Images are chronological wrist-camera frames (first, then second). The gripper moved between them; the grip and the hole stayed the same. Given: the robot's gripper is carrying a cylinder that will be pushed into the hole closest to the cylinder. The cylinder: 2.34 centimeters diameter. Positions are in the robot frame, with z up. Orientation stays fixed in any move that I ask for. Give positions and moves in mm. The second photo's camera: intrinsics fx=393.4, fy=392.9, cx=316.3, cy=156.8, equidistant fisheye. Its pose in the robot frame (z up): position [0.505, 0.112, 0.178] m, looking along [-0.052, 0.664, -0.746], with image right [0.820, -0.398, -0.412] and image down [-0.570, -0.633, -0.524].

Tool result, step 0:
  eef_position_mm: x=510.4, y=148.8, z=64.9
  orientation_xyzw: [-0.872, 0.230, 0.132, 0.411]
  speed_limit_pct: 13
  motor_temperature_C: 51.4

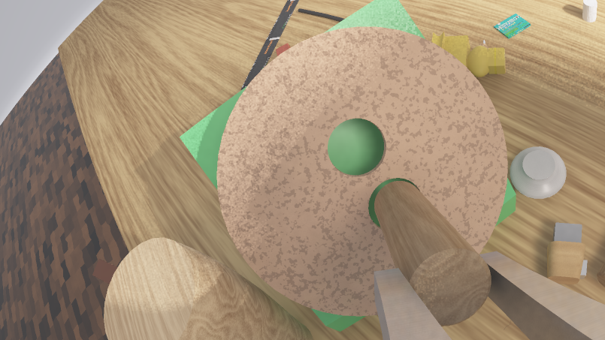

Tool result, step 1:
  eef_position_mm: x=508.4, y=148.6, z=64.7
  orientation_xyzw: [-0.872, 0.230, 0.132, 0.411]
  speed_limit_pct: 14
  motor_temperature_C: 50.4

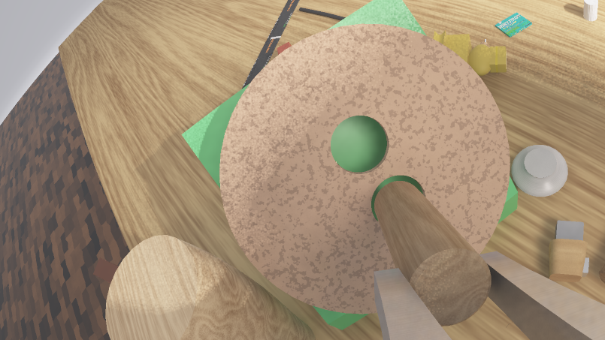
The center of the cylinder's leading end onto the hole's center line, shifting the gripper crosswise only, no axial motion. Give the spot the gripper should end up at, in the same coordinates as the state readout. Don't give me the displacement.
x=509.7, y=146.0, z=61.6

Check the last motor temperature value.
50.4 C

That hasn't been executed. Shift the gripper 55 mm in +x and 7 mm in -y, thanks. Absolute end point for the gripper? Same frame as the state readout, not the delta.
x=563.4, y=141.6, z=64.7
